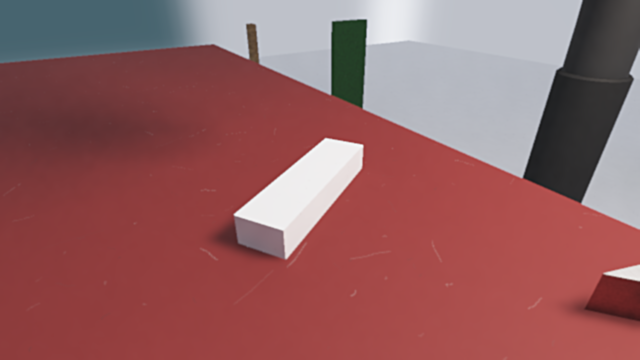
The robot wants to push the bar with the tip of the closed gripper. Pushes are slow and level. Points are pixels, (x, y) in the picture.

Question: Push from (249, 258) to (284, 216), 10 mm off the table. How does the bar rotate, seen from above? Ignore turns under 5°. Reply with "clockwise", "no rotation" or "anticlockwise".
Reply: no rotation
